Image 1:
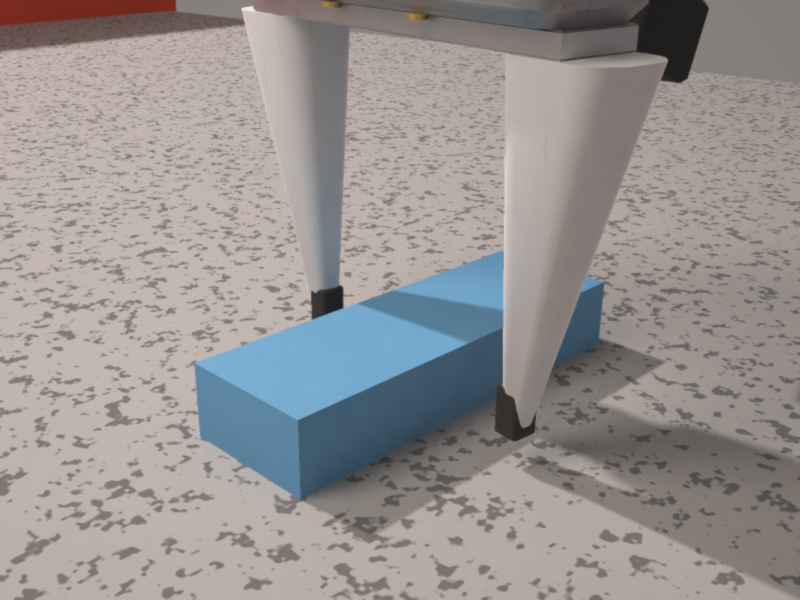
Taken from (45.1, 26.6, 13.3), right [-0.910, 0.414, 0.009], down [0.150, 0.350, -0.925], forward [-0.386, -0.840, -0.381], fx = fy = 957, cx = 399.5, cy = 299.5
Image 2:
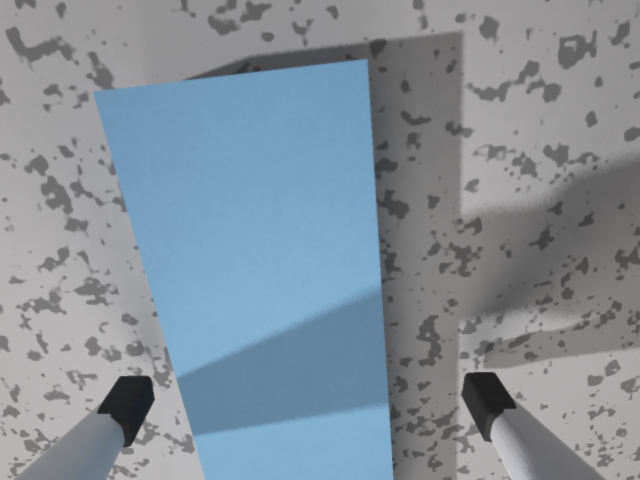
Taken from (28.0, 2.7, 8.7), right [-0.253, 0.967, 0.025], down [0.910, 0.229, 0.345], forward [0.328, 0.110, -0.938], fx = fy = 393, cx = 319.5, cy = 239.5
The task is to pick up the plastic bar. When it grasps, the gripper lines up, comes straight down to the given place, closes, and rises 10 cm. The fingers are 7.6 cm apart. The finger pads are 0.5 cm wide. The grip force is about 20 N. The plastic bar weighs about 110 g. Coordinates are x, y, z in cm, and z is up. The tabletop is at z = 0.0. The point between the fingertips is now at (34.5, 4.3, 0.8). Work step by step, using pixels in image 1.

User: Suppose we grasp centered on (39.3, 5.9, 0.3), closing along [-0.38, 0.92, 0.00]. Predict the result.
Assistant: Open fingertips: (180, 401) and (374, 510)
Their height above the table: 0.3 cm
Way in: clear.
The fingers overlap it by 1.9 cm from their tips.
Width at the pads: 4.1 cm
Once gripped, the pads press on it head-on.
Weight: about 110 g
Center of mass: (419, 352), 5.8 cm horizontally from the middle of where it's gripped
The pads can hold that.
Answer: It's held firmly, and lifts cleanly.
